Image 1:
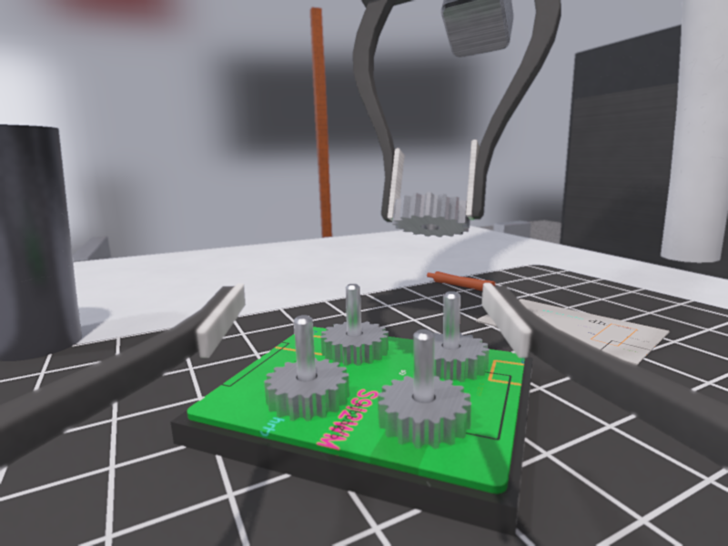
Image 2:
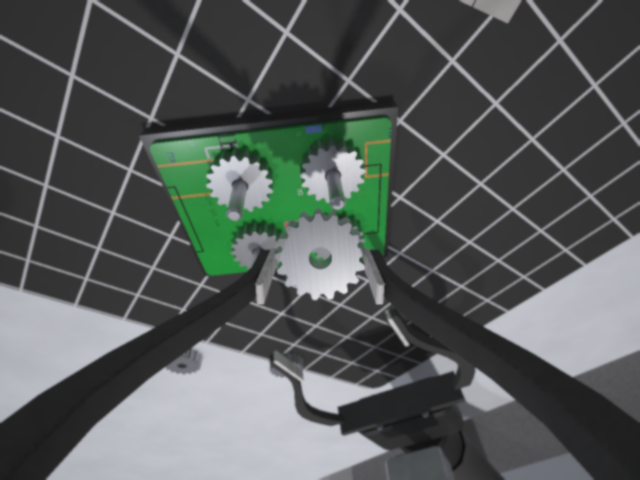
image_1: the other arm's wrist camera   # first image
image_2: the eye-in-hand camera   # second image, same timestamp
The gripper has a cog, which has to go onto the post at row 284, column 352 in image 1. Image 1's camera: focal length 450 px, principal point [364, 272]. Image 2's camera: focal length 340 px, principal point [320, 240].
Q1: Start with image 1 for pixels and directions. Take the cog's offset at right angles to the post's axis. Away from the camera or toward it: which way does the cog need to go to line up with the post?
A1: away
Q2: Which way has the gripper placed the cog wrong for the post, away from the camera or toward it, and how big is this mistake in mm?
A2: Toward the camera, 10.9 mm.
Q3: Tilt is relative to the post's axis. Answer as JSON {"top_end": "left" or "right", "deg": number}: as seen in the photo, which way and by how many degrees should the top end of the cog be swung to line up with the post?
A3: {"top_end": "left", "deg": 7}
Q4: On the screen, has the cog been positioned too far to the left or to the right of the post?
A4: It has been positioned too far to the right.
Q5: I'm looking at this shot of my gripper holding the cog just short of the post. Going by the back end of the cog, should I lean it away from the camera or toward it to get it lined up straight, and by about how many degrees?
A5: Toward the camera, 25°
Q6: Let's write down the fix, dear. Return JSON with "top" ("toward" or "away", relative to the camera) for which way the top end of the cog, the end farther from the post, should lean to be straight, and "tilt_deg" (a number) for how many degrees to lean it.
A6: {"top": "toward", "tilt_deg": 25}
